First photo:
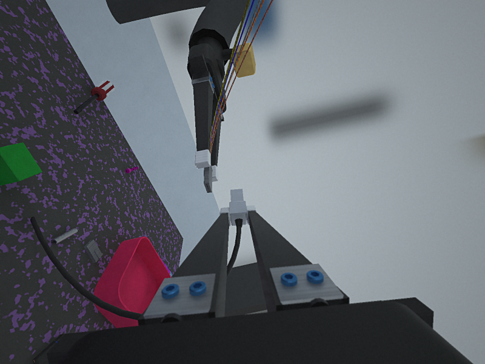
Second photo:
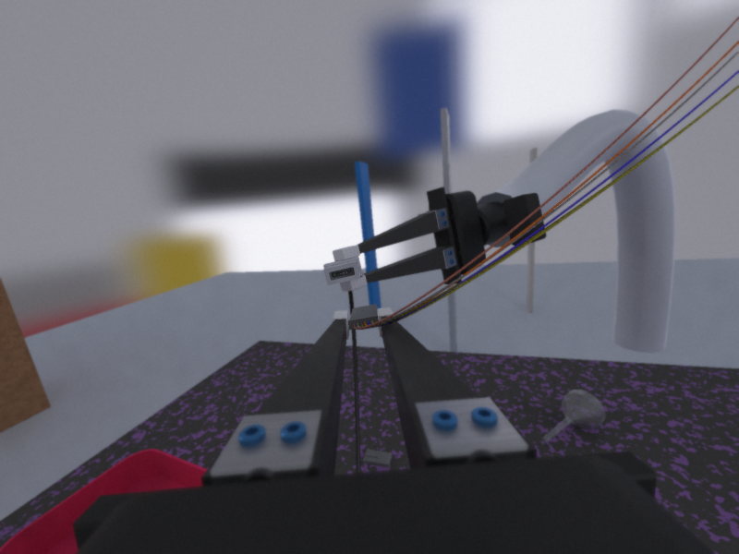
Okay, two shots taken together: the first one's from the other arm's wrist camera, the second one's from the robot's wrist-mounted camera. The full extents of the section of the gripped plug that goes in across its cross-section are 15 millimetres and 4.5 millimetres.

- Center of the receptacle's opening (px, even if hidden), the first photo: (236, 195)
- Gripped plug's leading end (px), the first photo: (208, 188)
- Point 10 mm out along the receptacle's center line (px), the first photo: (236, 186)
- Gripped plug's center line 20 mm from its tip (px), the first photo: (208, 170)
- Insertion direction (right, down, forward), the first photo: [0.09, 0.82, -0.56]
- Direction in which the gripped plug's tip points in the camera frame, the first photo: [0.09, 0.79, -0.60]
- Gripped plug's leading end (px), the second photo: (365, 309)
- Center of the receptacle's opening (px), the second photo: (341, 273)
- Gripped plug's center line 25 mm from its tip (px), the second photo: (363, 321)
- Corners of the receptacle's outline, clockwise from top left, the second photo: (328, 272), (353, 266), (355, 274), (330, 280)
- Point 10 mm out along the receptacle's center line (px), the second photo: (340, 276)
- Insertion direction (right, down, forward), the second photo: [-0.03, -0.14, 0.99]
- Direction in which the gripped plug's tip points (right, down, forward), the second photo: [0.02, -0.16, 0.99]
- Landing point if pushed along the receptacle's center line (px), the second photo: (365, 307)
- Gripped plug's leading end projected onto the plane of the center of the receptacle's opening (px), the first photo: (207, 192)
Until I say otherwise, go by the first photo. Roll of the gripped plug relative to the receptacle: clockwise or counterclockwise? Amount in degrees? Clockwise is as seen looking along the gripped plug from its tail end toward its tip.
Clockwise, 2°
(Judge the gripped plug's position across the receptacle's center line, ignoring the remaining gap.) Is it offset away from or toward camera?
Toward
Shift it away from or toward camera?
Away
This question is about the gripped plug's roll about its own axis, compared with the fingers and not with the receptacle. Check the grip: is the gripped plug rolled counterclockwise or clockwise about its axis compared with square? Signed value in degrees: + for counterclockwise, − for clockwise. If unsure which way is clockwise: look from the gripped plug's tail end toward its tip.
8
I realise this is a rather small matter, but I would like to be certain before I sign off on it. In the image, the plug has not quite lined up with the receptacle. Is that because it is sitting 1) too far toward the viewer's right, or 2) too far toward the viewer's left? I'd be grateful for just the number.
2
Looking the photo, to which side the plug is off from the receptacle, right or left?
Left
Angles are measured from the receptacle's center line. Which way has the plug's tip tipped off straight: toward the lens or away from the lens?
Toward the lens, by 3°.
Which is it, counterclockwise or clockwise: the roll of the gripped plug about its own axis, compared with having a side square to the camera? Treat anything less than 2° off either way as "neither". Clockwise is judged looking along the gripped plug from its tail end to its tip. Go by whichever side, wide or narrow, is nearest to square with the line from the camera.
Clockwise
